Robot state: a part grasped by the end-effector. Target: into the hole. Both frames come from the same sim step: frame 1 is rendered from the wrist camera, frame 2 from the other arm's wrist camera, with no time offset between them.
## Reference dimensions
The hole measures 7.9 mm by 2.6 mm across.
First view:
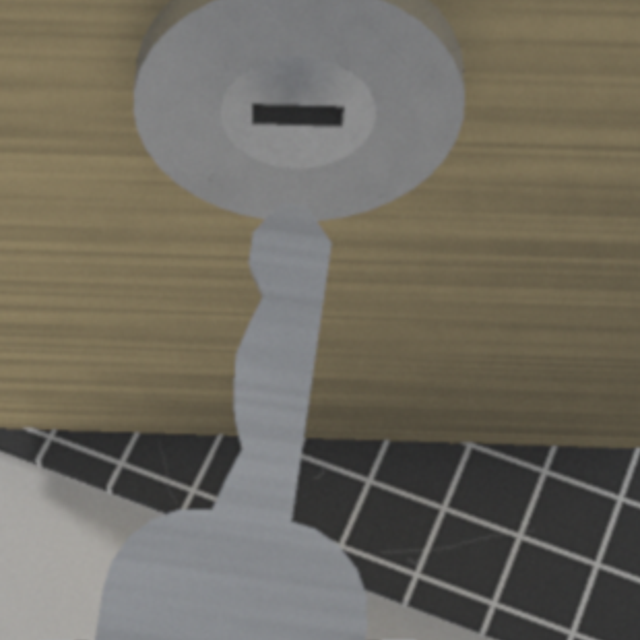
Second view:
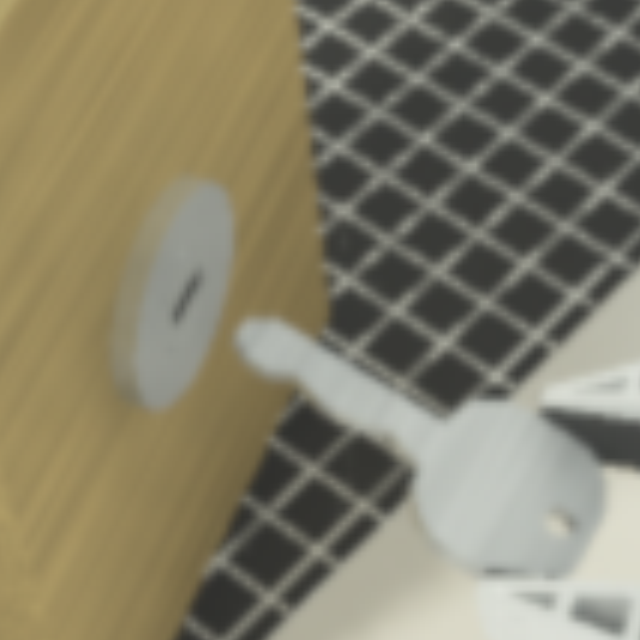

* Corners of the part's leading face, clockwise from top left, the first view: (281, 202), (306, 205), (306, 213), (280, 210)

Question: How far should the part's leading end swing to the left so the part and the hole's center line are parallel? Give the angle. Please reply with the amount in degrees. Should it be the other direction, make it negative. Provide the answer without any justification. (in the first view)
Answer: 6.8

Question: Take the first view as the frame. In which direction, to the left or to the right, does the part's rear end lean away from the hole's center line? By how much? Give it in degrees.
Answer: Left, 6.8°

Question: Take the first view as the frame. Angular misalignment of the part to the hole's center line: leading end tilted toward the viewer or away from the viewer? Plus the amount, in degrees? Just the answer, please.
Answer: Toward, 20.4°

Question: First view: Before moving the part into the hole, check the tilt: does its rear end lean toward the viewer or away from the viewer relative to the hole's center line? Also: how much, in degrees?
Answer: Away, 20.4°
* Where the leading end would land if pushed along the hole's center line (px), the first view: (295, 149)
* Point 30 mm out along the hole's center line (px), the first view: (290, 412)
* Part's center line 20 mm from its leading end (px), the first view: (260, 432)
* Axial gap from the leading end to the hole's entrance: 6.5 mm
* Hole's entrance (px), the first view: (297, 115)
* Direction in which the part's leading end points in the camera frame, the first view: [0.14, -0.99, 0.06]
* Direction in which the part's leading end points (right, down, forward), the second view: [-0.85, -0.52, -0.01]

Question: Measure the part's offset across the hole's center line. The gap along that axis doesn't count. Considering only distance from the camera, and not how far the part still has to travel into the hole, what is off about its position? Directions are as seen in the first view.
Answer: It is too far from the camera

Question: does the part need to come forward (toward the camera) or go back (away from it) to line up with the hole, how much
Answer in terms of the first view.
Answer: forward, 4.3 mm
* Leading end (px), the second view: (239, 331)
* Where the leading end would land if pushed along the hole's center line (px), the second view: (190, 318)
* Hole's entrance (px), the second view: (186, 296)
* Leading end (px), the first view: (293, 207)
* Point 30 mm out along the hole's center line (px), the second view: (418, 357)
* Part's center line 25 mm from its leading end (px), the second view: (413, 438)
